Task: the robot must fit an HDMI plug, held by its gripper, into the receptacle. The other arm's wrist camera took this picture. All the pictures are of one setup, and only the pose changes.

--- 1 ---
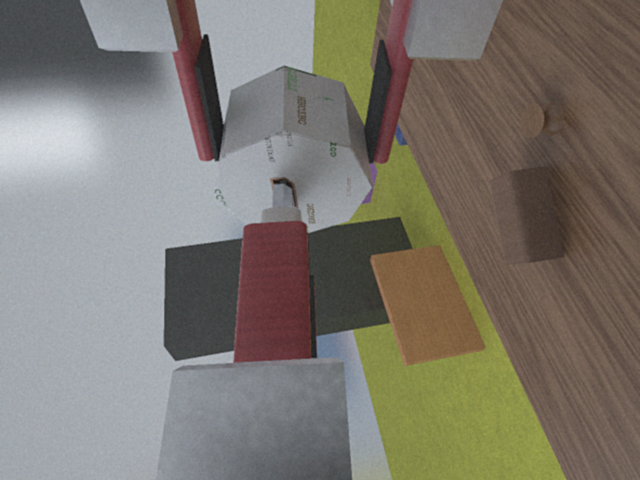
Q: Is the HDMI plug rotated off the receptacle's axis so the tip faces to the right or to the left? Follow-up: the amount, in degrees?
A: 0°
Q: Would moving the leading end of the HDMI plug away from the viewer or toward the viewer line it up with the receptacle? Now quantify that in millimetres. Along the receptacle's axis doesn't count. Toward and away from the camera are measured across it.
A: 0.0 mm
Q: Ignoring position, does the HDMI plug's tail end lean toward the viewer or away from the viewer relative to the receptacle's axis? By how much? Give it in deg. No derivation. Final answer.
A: 0°
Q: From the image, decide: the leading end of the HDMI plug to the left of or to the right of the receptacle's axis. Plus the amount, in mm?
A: 0.0 mm
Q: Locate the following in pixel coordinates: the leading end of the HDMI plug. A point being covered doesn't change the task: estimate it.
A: [285, 200]
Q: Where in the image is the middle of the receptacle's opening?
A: [285, 196]
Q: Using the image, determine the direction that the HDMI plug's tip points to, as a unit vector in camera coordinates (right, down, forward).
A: [-0.04, -0.84, 0.53]

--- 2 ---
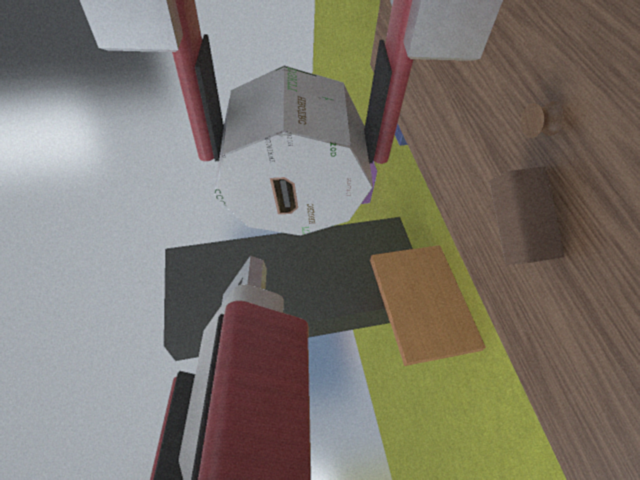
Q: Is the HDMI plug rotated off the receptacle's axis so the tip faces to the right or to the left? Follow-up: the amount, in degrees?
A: 2° right
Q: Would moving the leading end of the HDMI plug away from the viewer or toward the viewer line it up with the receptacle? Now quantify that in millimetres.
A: 8.8 mm away
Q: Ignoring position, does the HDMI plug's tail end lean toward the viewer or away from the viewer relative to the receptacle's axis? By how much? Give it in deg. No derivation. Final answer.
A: 13° toward
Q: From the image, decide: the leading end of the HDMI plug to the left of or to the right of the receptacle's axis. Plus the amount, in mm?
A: 8.3 mm left
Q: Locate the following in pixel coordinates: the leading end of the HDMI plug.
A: [246, 278]
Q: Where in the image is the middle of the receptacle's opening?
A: [285, 196]
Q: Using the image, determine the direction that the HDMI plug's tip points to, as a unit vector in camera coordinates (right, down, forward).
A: [-0.04, -0.71, 0.71]

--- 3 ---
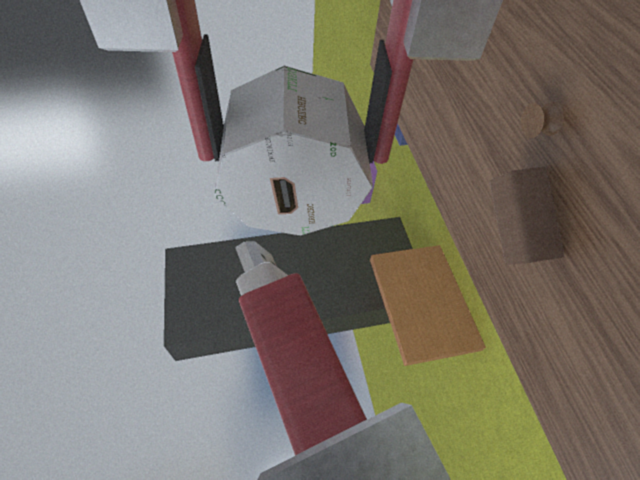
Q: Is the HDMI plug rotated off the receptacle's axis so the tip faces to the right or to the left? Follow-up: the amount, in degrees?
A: 21° left
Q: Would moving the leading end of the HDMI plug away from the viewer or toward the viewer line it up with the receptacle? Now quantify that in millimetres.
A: 6.5 mm toward
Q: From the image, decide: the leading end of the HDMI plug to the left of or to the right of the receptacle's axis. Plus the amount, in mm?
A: 7.3 mm left
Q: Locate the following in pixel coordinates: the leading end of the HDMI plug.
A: [255, 252]
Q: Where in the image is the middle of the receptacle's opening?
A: [285, 196]
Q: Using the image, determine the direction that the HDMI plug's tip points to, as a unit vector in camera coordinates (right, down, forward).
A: [-0.40, -0.78, 0.48]

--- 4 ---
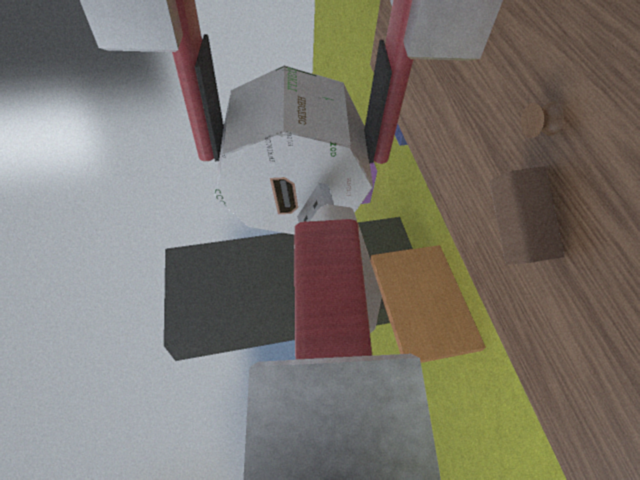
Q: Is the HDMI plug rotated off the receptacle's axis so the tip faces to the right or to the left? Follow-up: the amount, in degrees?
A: 10° left
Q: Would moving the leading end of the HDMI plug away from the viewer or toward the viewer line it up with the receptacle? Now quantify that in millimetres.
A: 0.2 mm toward
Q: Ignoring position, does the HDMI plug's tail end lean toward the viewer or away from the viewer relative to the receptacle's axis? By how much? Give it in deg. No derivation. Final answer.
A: 0°
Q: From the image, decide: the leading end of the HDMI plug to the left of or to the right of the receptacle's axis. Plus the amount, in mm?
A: 7.8 mm right
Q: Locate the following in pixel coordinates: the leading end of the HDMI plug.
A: [314, 200]
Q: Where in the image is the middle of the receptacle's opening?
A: [285, 196]
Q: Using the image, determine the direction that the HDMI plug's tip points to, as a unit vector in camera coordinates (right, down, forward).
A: [-0.21, -0.82, 0.52]

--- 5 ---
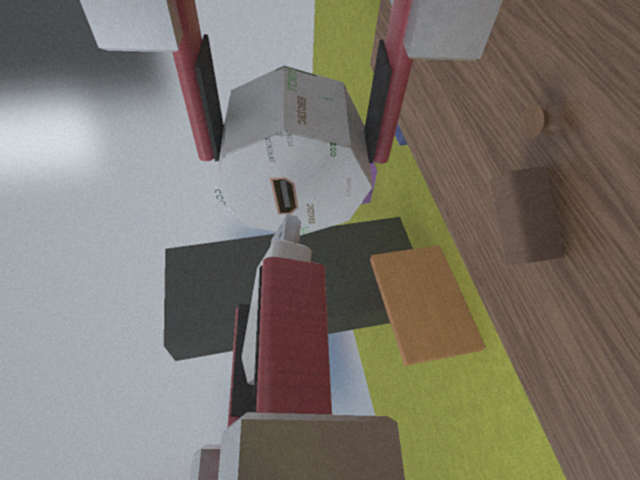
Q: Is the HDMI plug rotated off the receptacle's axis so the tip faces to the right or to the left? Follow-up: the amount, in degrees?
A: 7° right
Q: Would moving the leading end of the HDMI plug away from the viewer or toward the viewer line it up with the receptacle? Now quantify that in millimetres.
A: 3.2 mm toward
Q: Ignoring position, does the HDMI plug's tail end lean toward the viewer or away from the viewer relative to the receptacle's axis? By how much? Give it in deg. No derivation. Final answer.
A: 2° away
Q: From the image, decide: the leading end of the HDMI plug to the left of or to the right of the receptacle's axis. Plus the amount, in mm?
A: 0.6 mm right
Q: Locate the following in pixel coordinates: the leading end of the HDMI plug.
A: [287, 228]
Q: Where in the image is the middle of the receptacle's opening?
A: [285, 196]
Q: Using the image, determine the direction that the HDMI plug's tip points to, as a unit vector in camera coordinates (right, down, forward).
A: [0.08, -0.86, 0.51]

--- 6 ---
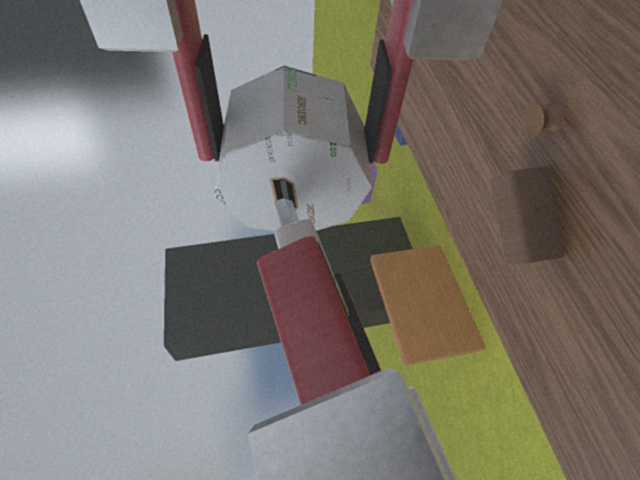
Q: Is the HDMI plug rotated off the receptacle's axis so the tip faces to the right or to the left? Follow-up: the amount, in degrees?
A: 17° left
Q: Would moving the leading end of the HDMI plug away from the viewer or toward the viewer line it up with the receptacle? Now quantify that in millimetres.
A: 1.7 mm toward
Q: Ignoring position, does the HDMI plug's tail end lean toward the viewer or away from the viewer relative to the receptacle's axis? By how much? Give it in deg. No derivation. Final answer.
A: 2° away
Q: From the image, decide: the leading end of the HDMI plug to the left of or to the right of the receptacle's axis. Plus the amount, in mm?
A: 0.1 mm right
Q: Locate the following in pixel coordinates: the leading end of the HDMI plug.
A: [285, 213]
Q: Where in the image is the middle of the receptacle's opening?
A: [285, 196]
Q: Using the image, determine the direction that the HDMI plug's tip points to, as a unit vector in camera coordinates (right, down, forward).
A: [-0.33, -0.82, 0.46]

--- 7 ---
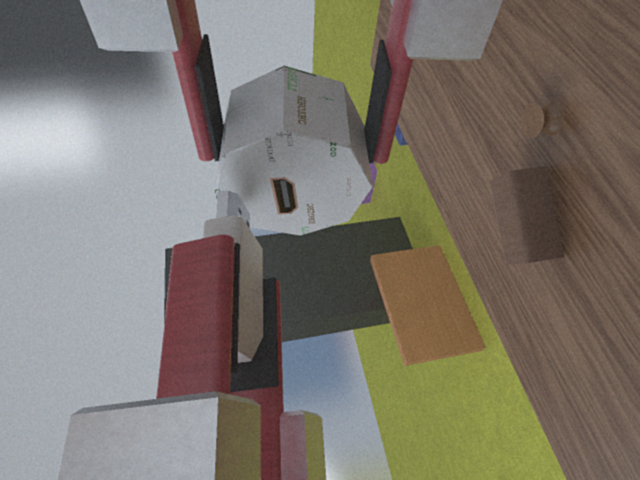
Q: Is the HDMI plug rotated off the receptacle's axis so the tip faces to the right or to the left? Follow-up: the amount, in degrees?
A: 3° left
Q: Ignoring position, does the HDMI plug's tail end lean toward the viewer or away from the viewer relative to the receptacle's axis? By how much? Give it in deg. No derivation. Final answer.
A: 4° away
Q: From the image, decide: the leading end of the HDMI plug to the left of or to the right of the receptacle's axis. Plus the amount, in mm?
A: 12.8 mm left
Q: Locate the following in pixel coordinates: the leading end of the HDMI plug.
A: [236, 205]
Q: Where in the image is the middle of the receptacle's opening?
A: [285, 196]
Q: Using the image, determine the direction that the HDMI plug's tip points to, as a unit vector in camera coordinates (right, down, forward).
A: [-0.07, -0.88, 0.47]

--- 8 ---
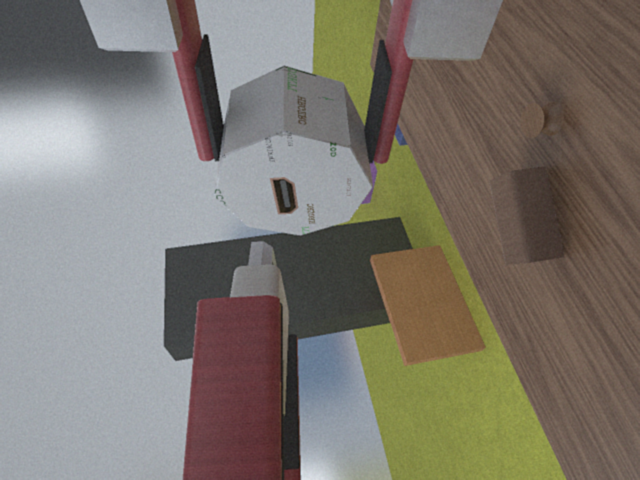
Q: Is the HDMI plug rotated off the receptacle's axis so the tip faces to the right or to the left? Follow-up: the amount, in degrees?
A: 2° right
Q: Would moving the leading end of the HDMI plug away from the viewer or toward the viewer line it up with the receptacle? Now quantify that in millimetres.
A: 1.1 mm away
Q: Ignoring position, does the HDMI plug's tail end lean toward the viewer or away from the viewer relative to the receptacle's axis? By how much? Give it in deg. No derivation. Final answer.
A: 12° toward
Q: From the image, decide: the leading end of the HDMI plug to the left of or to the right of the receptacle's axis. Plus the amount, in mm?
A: 4.4 mm left
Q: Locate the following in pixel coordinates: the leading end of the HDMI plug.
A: [266, 261]
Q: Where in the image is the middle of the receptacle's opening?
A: [285, 196]
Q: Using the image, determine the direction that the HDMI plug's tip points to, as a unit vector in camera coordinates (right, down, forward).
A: [-0.02, -0.72, 0.70]
